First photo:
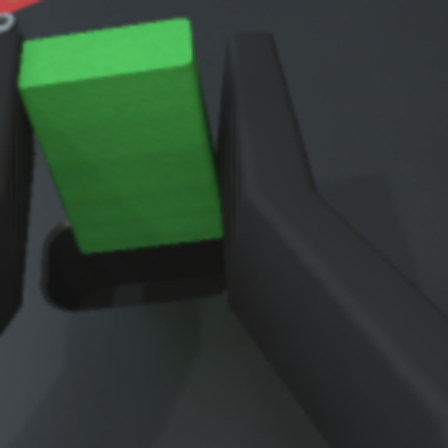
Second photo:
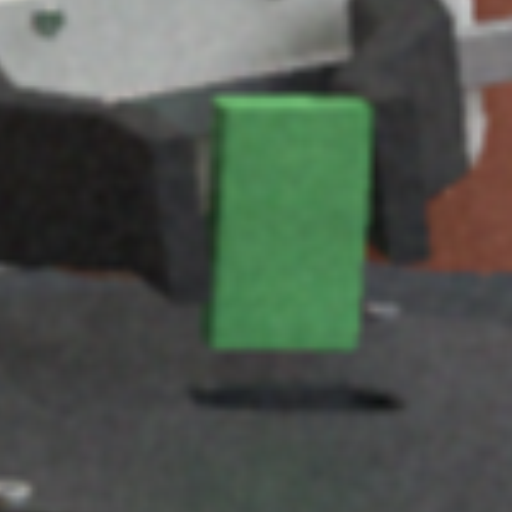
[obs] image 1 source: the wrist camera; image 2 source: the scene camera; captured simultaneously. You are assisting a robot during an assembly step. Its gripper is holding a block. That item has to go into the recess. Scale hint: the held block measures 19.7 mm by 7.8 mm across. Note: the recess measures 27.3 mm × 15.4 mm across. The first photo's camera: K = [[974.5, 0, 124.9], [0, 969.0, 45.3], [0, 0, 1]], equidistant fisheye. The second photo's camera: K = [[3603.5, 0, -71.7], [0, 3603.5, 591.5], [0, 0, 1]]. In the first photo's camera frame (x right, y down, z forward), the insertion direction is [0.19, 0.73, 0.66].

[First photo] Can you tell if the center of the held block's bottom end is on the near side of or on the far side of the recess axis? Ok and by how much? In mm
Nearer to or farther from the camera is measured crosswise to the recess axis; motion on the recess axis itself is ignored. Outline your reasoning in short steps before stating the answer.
The first photo: lower end at (152, 222), recess at (141, 255)
The second photo: lower end at (276, 342), recess at (294, 396)
Let g be the gap along the axis, d the offset away from the first photo's camera, and s the offset to the right in the first photo
s ≈ 2.8 mm
In the first photo it looks 3.8 mm out along the axis: 0.6 g + 0.8 d - 0.01 s = 3.8
In the second photo it looks 6.8 mm out along the axis: 0.98 g - 0.2 d - 0.1 s = 6.8
Solving: g = 7.1 mm, d = -0.5 mm
Answer: 0.5 mm to the near side

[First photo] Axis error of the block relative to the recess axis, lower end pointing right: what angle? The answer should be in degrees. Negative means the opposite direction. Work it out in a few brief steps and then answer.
Lower end at (152, 222)
30 mm back along its center line: (106, 62)
If it were straight, that would be at (105, 62)
The difference has a component of 1.0 px right
At about 8.93 px/mm, that's 1.0 / 8.93 = 0.1 mm
Its top leans asin(0.1 / 30) = 0° that way
Answer: 0

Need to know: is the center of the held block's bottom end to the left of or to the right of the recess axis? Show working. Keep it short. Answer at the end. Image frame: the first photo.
Lower end at (152, 222), recess at (141, 255)
Gap along the axis ≈ 7.2 mm
Pushed straight in, it lands at (161, 253)
Its miss has a component of 19.8 px right
Scale that way ≈ 7.18 px/mm
Offset = 19.8 / 7.18 = 2.8 mm
Answer: right
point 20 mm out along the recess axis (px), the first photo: (111, 164)
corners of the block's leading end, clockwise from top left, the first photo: (81, 208), (223, 191), (227, 236), (79, 254)
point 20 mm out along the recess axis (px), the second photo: (304, 246)
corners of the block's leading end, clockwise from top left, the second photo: (197, 335), (343, 337), (357, 349), (209, 348)
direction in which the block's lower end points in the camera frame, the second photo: [-0.04, 0.96, 0.28]
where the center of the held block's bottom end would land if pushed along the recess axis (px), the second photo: (273, 396)
